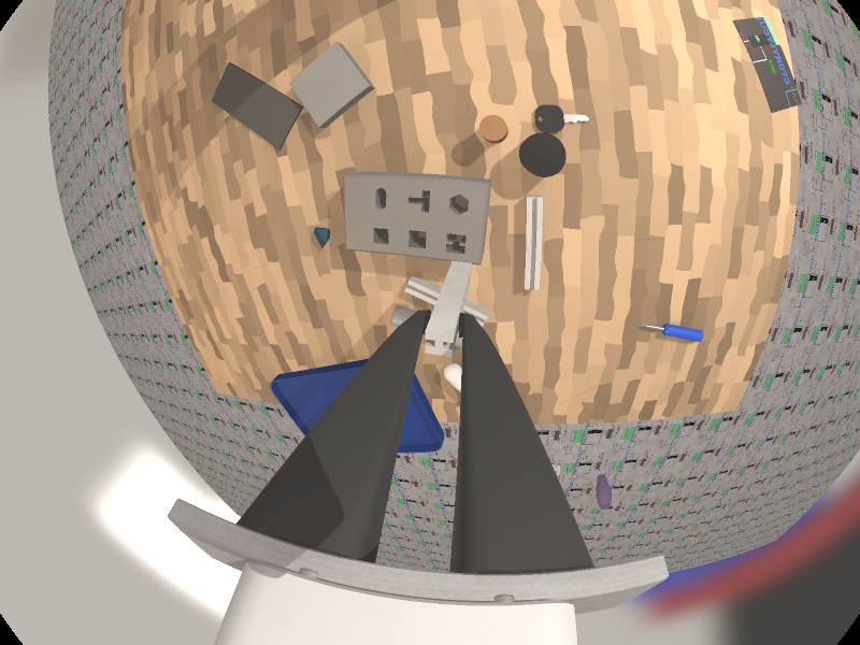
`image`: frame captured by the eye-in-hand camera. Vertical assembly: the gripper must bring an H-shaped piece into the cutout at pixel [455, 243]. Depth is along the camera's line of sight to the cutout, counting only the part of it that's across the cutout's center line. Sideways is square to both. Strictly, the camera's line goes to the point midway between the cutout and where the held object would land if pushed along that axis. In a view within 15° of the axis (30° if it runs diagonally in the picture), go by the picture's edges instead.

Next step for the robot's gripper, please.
Swing the H-shaped piece's tail end 2° left and 4° toward the camera, pivoting on its leading end. Move the H-shaped piece 10.8 mm left and 3.2 mm toward the camera. Then push it straight in.
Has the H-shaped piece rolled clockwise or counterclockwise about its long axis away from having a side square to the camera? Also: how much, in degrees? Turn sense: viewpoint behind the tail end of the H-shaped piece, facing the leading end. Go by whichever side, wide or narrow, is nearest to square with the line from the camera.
Counterclockwise, 11°
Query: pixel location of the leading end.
(461, 270)
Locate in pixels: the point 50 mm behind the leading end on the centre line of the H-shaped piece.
(448, 314)
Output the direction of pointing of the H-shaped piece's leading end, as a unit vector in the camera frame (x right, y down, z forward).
[0.21, -0.56, 0.80]
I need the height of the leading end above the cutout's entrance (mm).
33.9 mm
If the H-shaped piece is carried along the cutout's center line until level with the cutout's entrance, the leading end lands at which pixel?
(467, 254)
